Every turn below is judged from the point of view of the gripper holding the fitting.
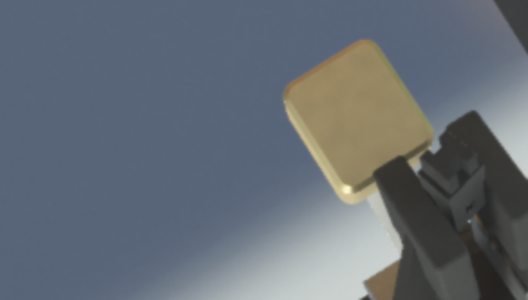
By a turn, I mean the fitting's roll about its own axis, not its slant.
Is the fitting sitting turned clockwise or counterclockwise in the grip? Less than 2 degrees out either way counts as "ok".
Clockwise
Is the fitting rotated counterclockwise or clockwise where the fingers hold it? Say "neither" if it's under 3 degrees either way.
Clockwise
